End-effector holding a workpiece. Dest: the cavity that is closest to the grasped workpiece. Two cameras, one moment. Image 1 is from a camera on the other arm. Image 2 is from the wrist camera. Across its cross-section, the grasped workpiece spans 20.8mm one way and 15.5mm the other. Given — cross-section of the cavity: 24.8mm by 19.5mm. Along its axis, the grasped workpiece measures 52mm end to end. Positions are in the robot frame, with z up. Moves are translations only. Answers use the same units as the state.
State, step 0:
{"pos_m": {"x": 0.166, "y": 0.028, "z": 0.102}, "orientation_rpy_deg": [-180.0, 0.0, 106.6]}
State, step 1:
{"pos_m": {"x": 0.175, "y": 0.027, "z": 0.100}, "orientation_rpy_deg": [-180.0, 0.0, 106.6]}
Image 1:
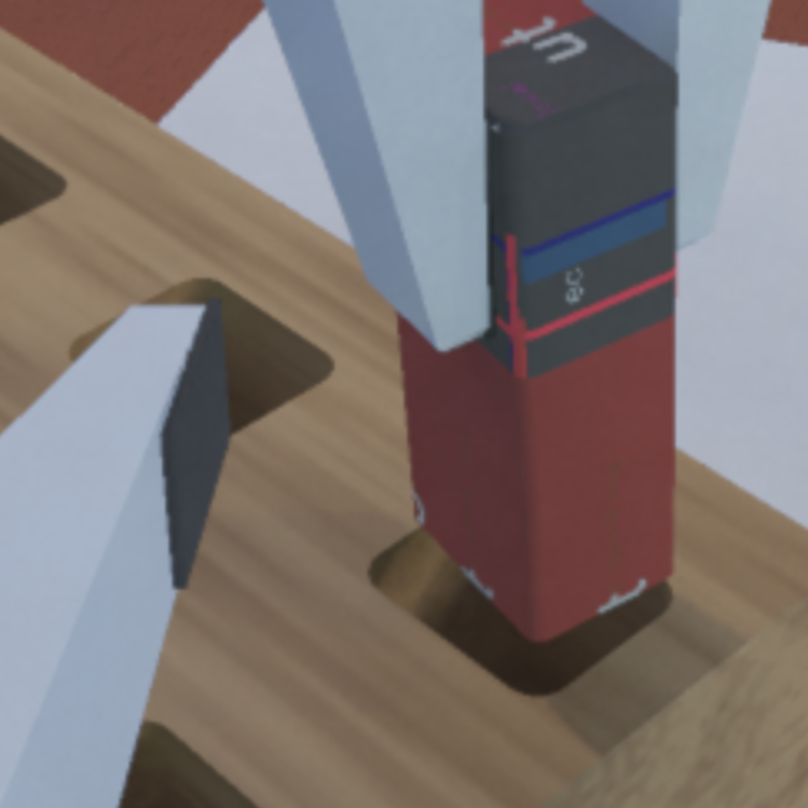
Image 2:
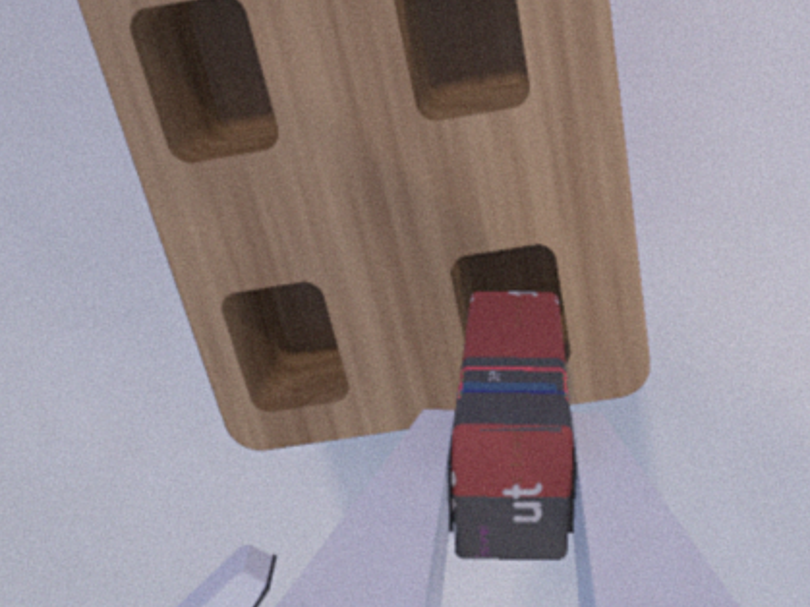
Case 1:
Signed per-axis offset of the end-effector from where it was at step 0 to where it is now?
{"x": 0.009, "y": -0.001, "z": -0.002}

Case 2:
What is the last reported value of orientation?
[-180.0, 0.0, 106.6]
